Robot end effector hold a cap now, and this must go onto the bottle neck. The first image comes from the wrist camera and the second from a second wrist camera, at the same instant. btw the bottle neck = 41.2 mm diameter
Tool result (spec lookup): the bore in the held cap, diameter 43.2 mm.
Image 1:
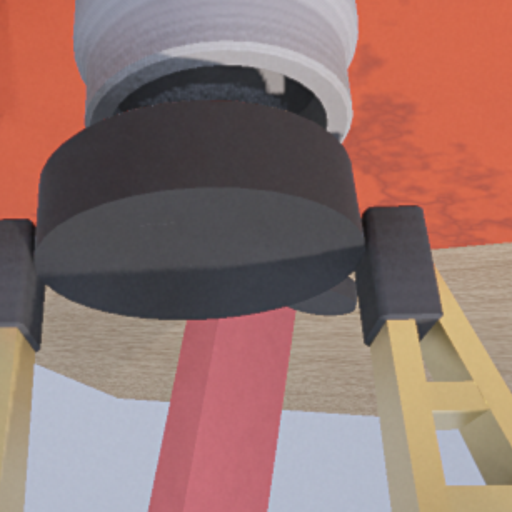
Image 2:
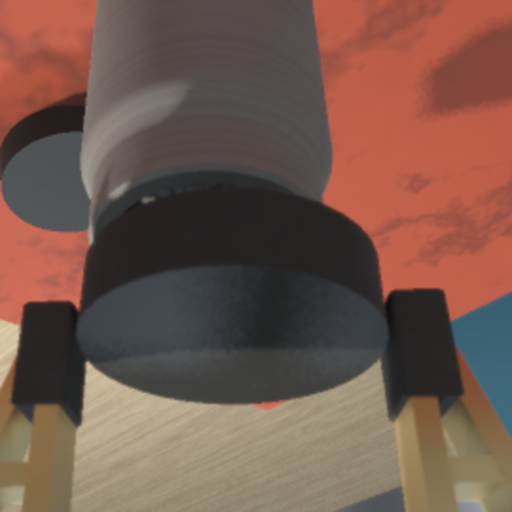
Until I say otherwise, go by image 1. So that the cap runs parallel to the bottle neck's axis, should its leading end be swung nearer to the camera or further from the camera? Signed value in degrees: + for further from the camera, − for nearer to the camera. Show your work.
Leading end at (193, 192)
10 mm back along its center line: (196, 251)
If it were straight, that would be at (194, 251)
The difference has a component of 0.0 px further from the camera
At about 2.79 px/mm, that's 0.0 / 2.79 = 0.0 mm
Its tail end leans asin(0.0 / 10) = 0° that way
Answer: 0
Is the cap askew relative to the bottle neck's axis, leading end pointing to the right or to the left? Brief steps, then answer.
Leading end at (193, 192)
10 mm back along its center line: (196, 251)
If it were straight, that would be at (194, 251)
The difference has a component of 1.8 px to the right
At about 6.76 px/mm, that's 1.8 / 6.76 = 0.3 mm
Its tail end leans asin(0.3 / 10) = 2° that way, so its leading end points to the left
Answer: Left
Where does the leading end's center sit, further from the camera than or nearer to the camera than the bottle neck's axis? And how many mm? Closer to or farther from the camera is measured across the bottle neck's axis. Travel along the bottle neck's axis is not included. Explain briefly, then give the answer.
Image 1: leading end at (193, 192), bottle neck at (216, 135)
Image 2: leading end at (229, 279), bottle neck at (206, 247)
Let g be the gap along the axis, d the offset away from image 1's camera, and s the offset to the right in image 1
s ≈ -3.8 mm
In image 1 it looks 8.5 mm out along the axis: 0.83 g + 0.56 d + 0.01 s = 8.5
In image 2 it looks 5.4 mm out along the axis: 0.82 g - 0.57 d + 0.03 s = 5.4
Solving: g = 8.5 mm, d = 2.6 mm
Answer: 2.6 mm further
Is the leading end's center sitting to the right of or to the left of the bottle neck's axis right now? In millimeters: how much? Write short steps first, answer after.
Leading end at (193, 192), bottle neck at (216, 135)
Gap along the axis ≈ 8.5 mm
Pushed straight on, it lands at (192, 145)
Its miss has a component of 24.1 px to the left
Scale that way ≈ 6.36 px/mm
Offset = 24.1 / 6.36 = 3.8 mm
Answer: 3.8 mm left
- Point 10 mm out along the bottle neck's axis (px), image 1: (218, 191)
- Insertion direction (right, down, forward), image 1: [0.01, -0.90, 0.43]
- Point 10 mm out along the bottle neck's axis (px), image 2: (207, 296)
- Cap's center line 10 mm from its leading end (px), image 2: (229, 333)
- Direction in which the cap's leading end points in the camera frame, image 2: [0.04, -0.88, 0.47]
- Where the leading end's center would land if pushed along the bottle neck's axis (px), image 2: (227, 237)
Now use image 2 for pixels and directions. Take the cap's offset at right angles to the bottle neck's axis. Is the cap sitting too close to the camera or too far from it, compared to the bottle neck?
Too close
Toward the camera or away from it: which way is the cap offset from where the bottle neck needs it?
Toward
